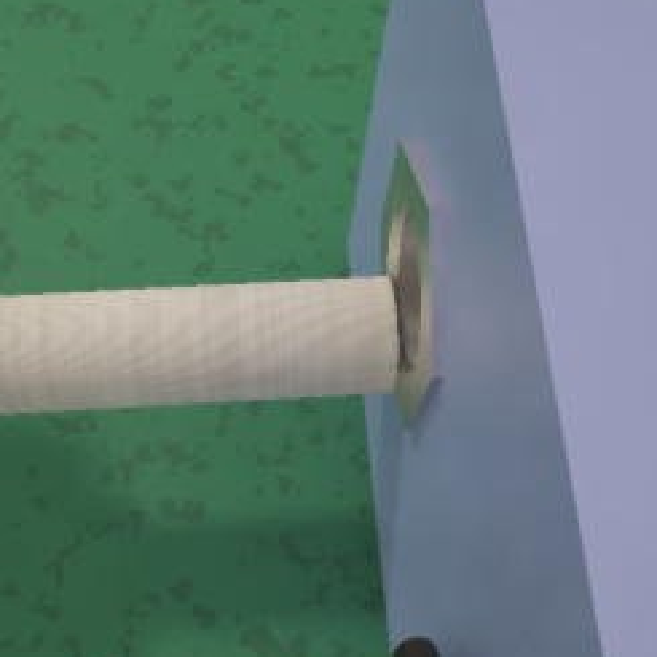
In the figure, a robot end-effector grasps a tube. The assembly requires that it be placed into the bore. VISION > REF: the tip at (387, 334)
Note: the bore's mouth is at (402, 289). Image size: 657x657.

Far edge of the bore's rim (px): (389, 292)
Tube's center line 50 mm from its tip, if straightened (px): (93, 351)
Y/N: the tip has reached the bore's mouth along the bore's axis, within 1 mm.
Yes
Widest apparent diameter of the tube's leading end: 116 px
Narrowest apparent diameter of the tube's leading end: 18 px
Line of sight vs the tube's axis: 81°
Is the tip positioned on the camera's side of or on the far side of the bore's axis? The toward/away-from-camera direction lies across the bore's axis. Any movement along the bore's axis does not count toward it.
Far side
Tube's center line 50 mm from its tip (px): (94, 350)
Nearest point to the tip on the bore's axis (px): (401, 290)
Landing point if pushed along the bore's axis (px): (389, 334)
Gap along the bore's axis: 0.2 mm
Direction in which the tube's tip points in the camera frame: [1.00, -0.06, 0.03]
